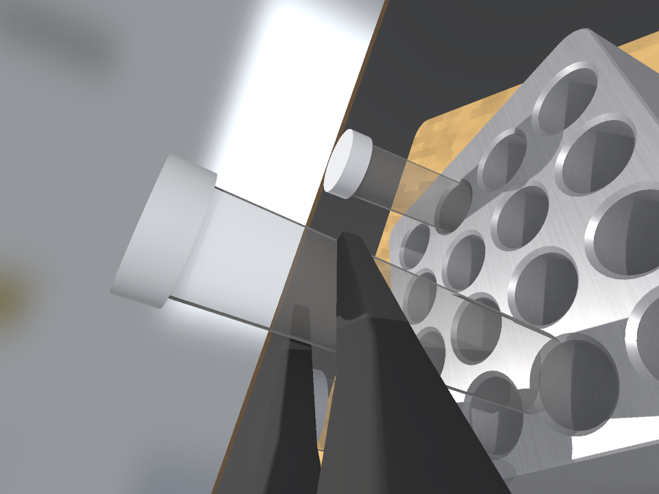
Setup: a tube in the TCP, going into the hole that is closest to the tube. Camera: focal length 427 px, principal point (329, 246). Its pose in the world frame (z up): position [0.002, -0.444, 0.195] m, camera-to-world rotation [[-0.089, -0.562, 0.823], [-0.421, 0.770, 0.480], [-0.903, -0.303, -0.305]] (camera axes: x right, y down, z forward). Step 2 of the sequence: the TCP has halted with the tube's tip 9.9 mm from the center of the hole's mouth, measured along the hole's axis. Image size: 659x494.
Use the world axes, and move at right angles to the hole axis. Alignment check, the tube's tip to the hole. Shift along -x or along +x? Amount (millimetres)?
-x, 4.4 mm

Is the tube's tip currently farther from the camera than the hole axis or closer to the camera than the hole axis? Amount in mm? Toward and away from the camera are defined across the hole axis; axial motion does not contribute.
farther, 5.6 mm

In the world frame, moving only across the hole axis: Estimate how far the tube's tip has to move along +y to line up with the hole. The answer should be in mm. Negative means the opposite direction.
-3.4

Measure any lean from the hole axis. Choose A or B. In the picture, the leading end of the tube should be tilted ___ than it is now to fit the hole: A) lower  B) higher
B

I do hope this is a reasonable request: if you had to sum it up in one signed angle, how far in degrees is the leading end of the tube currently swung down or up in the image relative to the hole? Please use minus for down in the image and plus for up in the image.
-4°

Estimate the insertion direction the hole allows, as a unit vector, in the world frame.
[0.00, 0.00, -1.00]

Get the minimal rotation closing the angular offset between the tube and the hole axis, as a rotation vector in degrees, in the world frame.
[-6, 1, 0]

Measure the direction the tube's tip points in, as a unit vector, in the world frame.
[0.02, 0.10, -0.99]

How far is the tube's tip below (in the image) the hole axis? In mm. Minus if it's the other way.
-0.2

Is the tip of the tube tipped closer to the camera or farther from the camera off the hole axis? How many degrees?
farther, 5°

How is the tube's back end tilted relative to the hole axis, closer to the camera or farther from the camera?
closer

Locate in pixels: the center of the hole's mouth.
(569, 382)

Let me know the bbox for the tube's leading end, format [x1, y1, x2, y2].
[501, 334, 567, 409]

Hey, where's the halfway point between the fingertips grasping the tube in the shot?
(322, 275)

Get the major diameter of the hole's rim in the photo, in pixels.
91 px

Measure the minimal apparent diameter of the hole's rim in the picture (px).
78 px

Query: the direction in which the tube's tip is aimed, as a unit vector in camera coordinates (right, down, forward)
[0.85, 0.37, 0.37]

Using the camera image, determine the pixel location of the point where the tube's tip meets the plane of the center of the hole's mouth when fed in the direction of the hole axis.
(555, 377)

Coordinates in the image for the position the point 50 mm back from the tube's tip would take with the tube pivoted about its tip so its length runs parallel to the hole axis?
(397, 332)

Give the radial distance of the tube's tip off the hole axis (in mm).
5.6 mm
